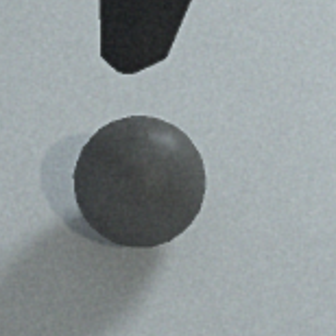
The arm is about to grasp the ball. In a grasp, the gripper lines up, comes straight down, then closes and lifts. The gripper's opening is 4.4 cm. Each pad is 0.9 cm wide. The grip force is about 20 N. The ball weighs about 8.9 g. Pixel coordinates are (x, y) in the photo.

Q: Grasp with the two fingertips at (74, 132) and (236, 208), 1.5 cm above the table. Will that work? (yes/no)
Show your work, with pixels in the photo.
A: Way in: clear.
The fingers overlap it by 1.5 cm from their tips.
Width at the pads: 2.9 cm
Once gripped, the pads press on it about 15° from head-on.
Weight: about 8.9 g
Center of mass: (139, 181), 0.5 cm horizontally from the middle of where it's gripped
The pads can hold that.
Answer: yes
